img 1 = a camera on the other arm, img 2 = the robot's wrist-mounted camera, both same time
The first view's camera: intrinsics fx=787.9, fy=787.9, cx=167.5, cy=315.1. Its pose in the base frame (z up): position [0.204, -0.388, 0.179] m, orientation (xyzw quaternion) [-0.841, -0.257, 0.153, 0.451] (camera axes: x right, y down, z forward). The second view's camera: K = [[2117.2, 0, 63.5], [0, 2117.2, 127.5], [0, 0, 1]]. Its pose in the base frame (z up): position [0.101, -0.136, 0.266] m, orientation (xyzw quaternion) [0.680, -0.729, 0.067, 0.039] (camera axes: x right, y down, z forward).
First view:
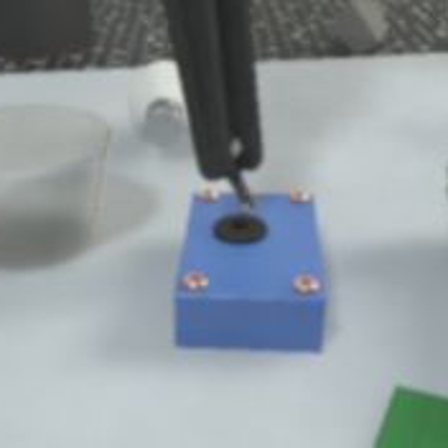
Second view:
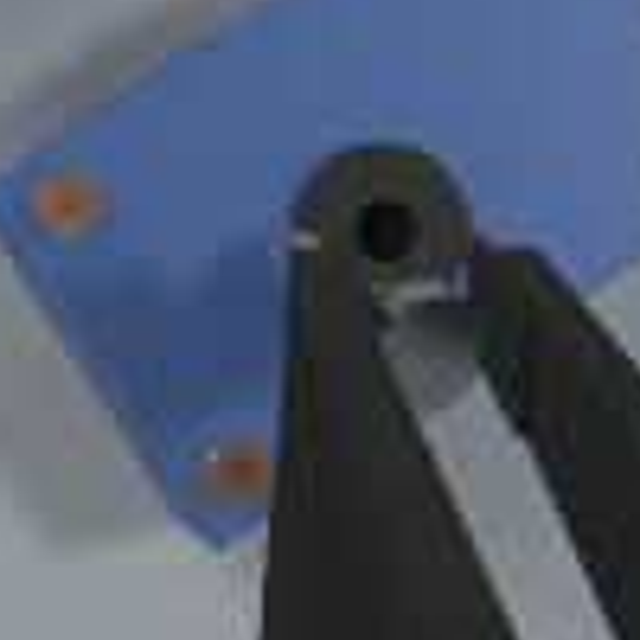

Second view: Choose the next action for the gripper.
Tilt the held component's rear end 21 degrees up in the image and 17 degrees closer to the camera, pivoting on its tip. Shift the held component 2.4 mm up in the image and 9.3 mm farther from the camera. Then push it straight in.
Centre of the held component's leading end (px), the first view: (251, 209)
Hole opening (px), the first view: (240, 225)
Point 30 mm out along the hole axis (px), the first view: (242, 132)
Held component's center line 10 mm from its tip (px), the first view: (237, 182)
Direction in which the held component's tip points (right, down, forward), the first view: [0.48, 0.75, 0.46]
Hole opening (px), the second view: (386, 231)
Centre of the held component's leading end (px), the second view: (295, 253)
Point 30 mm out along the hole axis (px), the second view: (495, 232)
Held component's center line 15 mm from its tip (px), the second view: (378, 318)
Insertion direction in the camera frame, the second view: [-0.15, 0.04, 0.99]
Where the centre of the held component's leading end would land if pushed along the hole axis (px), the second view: (291, 253)
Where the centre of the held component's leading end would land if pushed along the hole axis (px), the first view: (251, 213)
